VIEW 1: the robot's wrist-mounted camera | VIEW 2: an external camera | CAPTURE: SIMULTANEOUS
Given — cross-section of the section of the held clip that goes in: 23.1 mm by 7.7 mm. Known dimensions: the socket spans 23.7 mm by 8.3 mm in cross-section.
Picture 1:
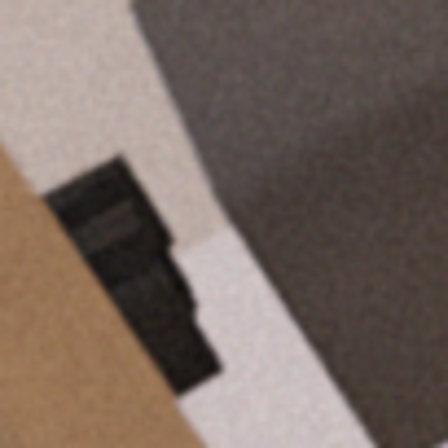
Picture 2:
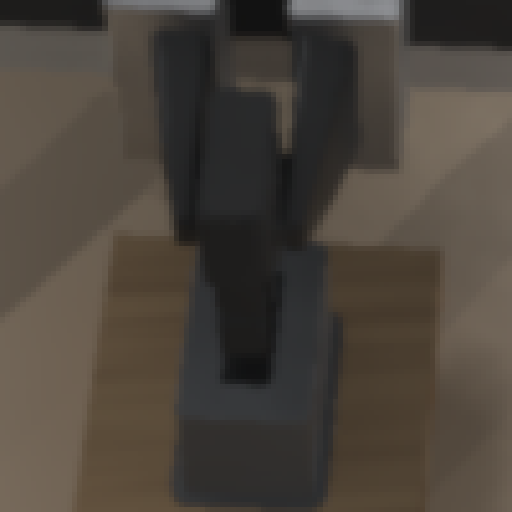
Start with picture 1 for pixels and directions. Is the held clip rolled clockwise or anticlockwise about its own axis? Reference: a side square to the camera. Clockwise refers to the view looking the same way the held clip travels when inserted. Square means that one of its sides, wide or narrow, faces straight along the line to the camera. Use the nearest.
clockwise
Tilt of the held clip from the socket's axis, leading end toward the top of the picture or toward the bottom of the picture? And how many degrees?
down, 0.7 degrees
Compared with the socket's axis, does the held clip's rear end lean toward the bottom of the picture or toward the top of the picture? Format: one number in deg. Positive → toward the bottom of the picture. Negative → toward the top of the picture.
-0.7
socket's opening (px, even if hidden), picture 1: (241, 210)
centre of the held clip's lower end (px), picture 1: (169, 253)
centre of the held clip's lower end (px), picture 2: (251, 303)
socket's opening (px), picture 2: (252, 326)
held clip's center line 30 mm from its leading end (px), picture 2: (239, 183)
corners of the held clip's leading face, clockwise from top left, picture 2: (233, 252), (280, 254), (269, 356), (220, 354)
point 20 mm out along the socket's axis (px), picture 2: (246, 248)
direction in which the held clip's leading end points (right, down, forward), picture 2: [-0.02, 0.61, 0.79]
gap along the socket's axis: 0.56 cm
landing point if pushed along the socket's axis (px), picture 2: (252, 325)
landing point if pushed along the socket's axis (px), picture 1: (241, 211)
